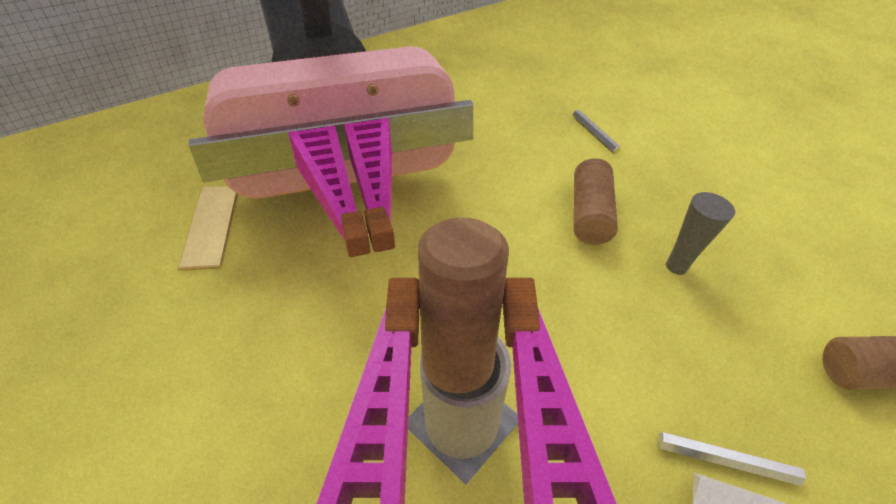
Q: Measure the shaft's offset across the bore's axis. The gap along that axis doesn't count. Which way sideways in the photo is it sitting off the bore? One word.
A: left
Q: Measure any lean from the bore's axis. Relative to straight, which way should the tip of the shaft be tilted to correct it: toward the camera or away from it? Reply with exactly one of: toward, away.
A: away
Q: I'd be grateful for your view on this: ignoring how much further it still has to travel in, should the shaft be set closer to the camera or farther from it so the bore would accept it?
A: farther
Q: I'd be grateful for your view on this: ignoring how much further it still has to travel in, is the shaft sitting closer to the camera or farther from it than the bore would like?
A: closer
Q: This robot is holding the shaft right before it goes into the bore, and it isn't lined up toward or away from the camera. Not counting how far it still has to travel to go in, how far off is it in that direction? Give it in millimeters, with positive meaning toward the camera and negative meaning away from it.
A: +1.5 mm
